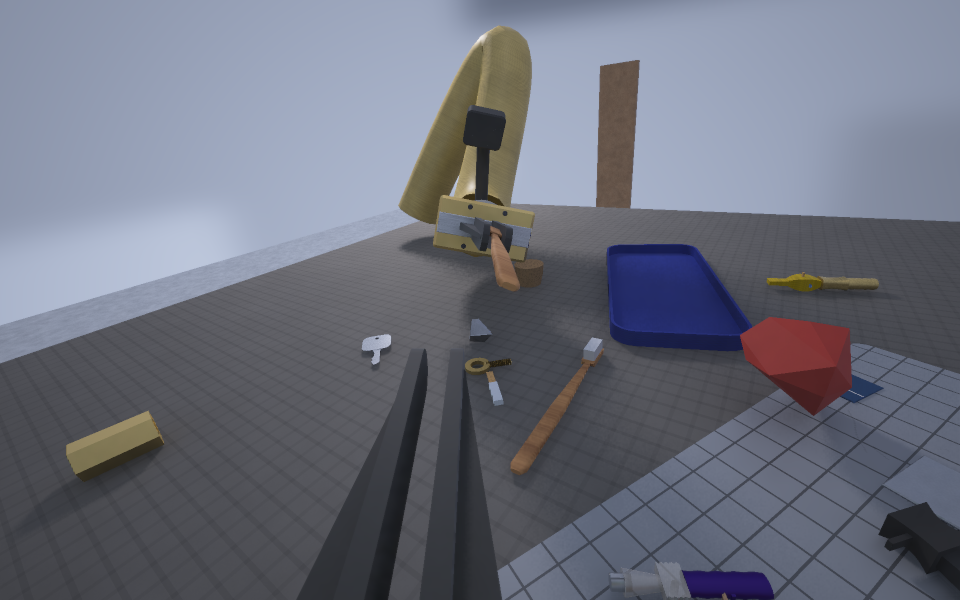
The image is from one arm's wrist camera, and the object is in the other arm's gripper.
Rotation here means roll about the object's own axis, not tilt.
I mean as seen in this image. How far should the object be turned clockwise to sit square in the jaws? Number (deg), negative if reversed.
-12
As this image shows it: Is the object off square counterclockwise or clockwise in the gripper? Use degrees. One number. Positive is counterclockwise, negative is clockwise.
-12
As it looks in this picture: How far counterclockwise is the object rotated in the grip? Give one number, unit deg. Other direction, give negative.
-12
